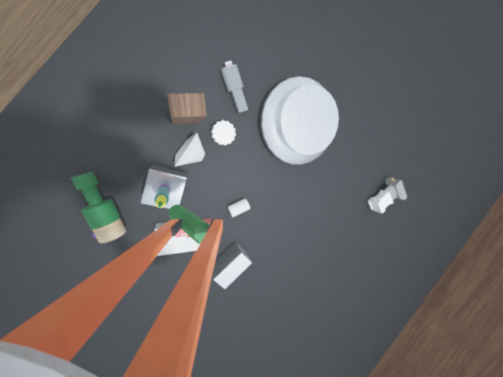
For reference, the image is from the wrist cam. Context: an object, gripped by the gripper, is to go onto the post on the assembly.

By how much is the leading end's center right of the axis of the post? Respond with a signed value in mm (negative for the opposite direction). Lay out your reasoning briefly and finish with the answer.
Leading end at (176, 211), post at (159, 206)
Gap along the axis ≈ 15.8 mm
Pushed straight on, it lands at (176, 206)
Its miss has a component of 16.6 px right
Scale that way ≈ 1.19 px/mm
Offset = 16.6 / 1.19 = 13.9 mm
So: +13.9

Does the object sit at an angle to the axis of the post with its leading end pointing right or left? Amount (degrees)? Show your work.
Leading end at (176, 211)
30 mm back along its center line: (191, 223)
If it were straight, that would be at (176, 224)
The difference has a component of 15.3 px right
At about 1.44 px/mm, that's 15.3 / 1.44 = 10.6 mm
Its tail end leans asin(10.6 / 30) = 21° that way, so its leading end points left
So: left, 21°

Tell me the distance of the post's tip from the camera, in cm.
20.3 cm

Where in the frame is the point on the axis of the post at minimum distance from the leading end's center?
(158, 211)
